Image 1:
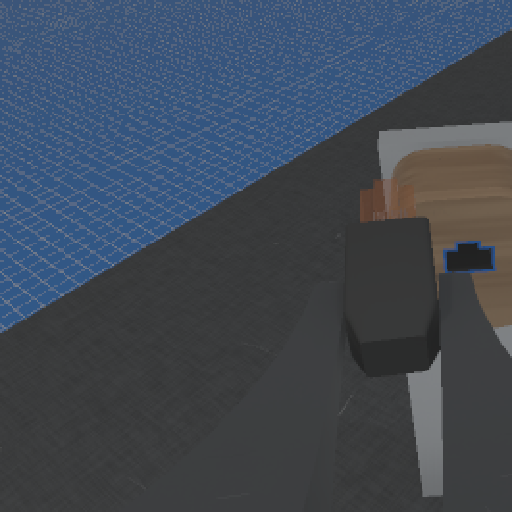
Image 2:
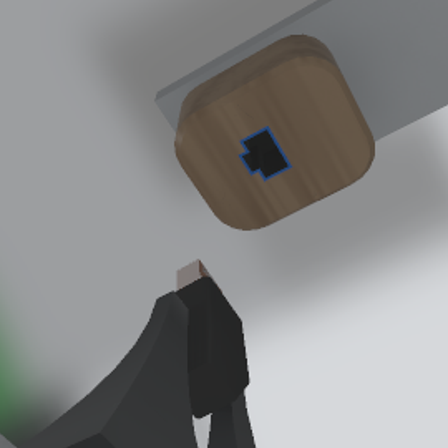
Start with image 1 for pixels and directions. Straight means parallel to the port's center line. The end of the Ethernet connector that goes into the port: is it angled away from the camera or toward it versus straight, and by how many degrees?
Toward the camera, 5°

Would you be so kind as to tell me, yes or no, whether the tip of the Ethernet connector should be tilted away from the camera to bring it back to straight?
Yes

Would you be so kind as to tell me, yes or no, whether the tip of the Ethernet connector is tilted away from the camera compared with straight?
No

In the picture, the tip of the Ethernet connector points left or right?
left

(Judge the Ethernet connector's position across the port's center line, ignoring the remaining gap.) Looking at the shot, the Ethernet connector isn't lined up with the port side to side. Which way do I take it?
Right

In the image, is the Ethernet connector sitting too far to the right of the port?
No

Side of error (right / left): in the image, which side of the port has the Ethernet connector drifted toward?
Left

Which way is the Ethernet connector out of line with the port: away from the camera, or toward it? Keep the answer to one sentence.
It is out of line toward the camera.

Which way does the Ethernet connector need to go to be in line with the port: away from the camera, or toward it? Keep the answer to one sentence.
It needs to go away from the camera.
